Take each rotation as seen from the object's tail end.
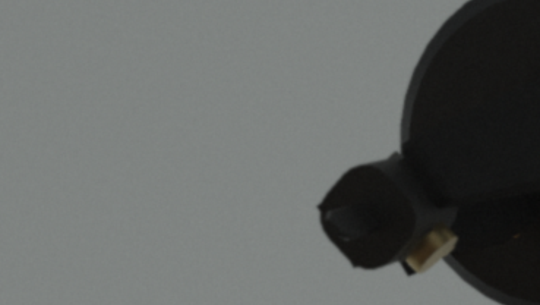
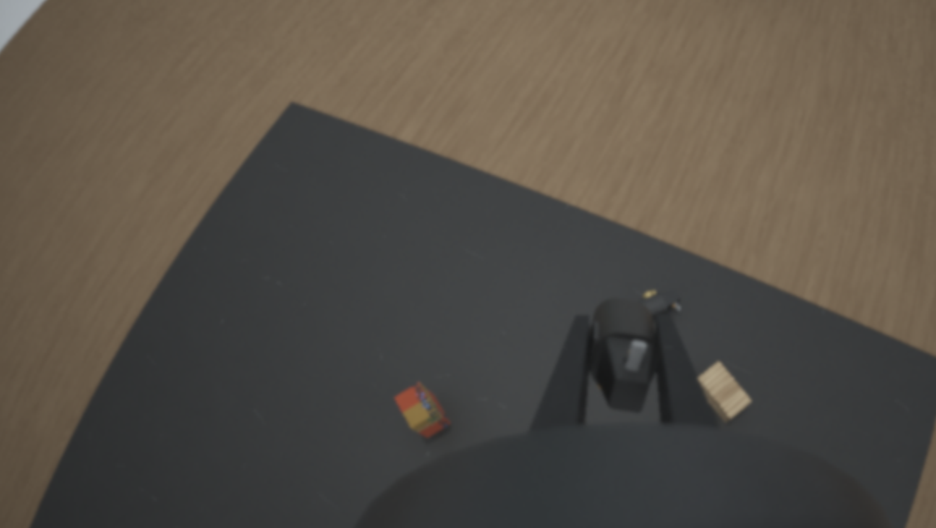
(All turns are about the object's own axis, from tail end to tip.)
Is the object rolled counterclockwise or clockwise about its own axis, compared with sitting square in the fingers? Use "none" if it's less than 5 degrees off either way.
clockwise
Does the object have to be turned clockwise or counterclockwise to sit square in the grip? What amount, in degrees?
counterclockwise, 13 degrees
